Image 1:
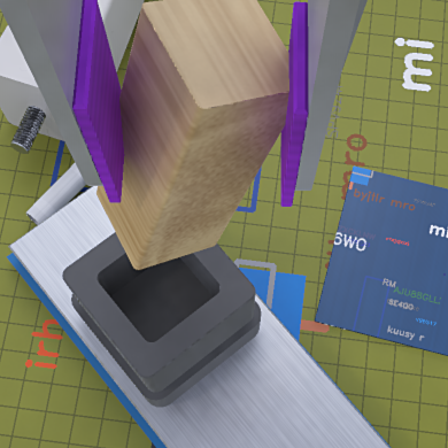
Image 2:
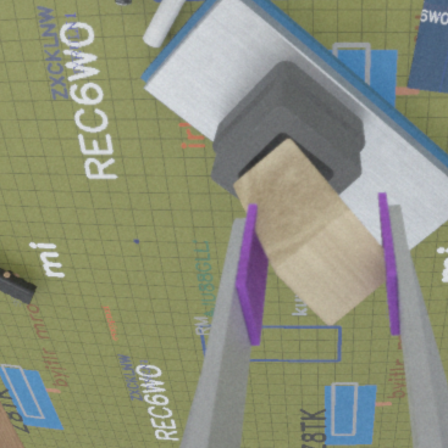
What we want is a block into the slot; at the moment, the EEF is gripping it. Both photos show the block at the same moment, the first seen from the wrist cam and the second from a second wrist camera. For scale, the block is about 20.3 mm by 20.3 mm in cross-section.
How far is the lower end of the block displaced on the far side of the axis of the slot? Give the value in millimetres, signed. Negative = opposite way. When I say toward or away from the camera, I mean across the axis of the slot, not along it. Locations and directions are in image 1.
7.3

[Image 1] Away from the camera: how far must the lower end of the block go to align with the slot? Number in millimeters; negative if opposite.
-7.3

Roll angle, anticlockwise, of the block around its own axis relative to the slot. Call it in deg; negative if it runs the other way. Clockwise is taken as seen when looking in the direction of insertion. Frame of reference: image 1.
-12

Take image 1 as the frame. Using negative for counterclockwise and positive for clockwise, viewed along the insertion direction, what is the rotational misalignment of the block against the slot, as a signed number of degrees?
+12°

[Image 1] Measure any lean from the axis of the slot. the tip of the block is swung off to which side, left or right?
left

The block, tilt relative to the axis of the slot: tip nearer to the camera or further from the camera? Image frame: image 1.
Nearer

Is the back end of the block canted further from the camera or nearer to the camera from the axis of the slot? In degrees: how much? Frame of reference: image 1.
3 degrees further

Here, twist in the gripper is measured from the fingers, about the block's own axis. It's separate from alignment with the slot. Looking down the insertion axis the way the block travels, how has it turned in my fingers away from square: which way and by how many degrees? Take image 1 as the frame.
Counterclockwise, 30 degrees
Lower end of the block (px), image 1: (157, 218)
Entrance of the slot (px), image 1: (158, 282)
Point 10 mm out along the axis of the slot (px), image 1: (153, 267)
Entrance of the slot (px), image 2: (285, 174)
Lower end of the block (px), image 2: (282, 186)
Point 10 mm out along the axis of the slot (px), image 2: (284, 193)
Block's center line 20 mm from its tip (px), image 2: (302, 215)
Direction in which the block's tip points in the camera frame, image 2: [-0.29, -0.27, 0.92]
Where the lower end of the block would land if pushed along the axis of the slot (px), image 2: (286, 152)
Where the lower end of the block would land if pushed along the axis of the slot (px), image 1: (165, 251)
